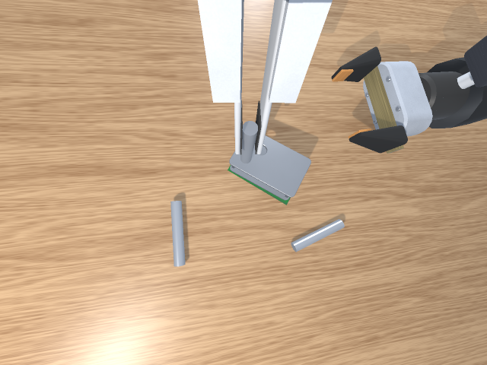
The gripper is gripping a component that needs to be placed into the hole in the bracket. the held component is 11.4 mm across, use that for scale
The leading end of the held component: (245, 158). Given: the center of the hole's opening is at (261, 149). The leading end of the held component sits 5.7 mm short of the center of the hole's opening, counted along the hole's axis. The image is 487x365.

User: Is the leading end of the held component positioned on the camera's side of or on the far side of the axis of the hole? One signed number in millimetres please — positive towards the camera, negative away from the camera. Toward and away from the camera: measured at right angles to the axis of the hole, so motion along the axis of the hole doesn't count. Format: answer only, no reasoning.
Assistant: 15.2
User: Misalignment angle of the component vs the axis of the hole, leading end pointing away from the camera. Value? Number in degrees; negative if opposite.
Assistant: 0
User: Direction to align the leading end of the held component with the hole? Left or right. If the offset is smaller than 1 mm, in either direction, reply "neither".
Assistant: Right
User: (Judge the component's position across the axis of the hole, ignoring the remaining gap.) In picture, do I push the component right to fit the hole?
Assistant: Yes
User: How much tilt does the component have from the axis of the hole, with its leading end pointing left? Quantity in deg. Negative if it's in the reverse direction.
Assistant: 0
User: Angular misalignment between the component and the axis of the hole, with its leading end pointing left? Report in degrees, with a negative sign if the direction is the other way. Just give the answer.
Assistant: 0
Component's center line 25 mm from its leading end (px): (247, 149)
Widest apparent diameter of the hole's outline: 11 px
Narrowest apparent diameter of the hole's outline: 10 px
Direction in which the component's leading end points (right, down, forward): [-0.03, 0.20, 0.98]
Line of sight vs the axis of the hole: 22 deg
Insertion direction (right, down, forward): [-0.03, 0.20, 0.98]
